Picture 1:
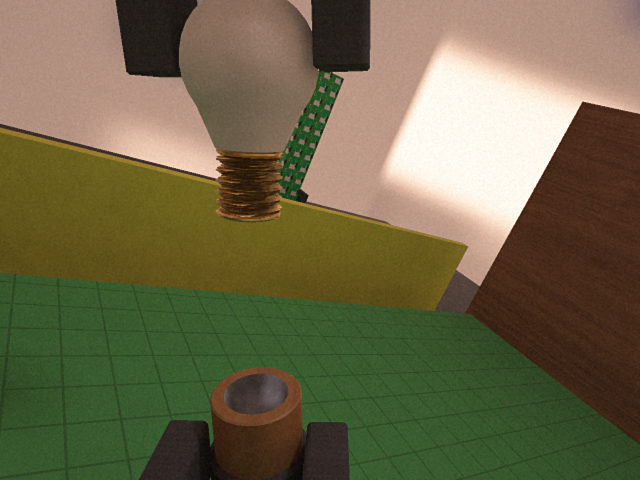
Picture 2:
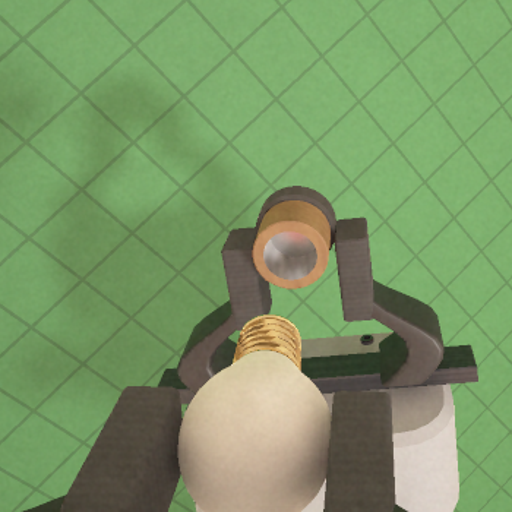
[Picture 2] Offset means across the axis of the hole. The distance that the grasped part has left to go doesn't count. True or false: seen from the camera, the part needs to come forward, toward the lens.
False
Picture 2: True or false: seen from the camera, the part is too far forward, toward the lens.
True
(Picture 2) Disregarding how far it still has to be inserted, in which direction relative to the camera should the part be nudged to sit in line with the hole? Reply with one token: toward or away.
away
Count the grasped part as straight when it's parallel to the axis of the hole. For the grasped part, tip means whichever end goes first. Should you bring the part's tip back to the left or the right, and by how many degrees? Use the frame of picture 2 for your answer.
The right, 3°
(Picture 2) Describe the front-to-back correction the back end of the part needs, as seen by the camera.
Leaning away from the camera
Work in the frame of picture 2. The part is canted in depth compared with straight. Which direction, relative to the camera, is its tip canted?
Away from the camera
